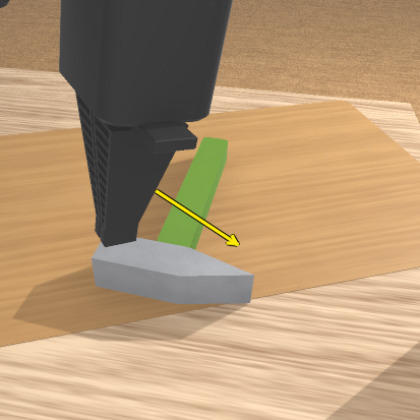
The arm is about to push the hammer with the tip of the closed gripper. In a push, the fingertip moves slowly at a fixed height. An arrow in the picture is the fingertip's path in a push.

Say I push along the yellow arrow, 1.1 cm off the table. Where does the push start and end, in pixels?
From (156, 191) to (236, 243)

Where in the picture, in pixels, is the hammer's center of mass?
(163, 262)

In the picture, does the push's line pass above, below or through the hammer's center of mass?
Above it

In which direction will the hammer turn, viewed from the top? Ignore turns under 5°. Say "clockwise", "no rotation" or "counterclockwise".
clockwise
